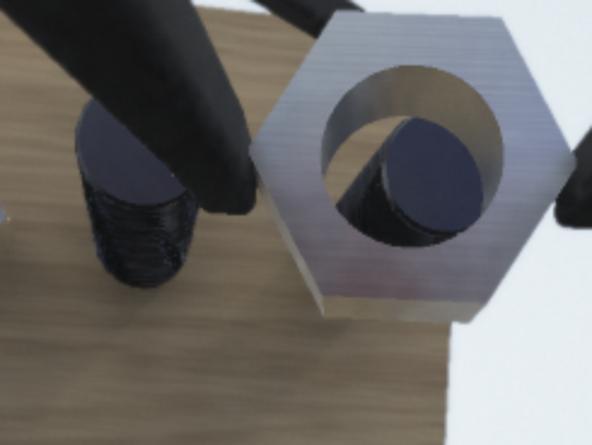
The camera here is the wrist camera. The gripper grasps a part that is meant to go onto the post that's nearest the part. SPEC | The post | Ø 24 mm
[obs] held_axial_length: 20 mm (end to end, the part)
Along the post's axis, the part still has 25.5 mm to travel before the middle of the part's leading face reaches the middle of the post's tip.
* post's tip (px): [445, 170]
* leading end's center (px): [402, 196]
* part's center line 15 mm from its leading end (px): [409, 167]
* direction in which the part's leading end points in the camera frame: [0.03, 0.01, 1.00]
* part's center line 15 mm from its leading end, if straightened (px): [429, 169]
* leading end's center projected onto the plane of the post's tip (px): [366, 231]
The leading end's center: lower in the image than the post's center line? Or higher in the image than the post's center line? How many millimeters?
11.4 mm lower
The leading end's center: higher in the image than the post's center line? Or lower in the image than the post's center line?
lower
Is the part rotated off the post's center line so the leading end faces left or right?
right
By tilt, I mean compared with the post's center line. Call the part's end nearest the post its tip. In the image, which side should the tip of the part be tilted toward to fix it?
Left
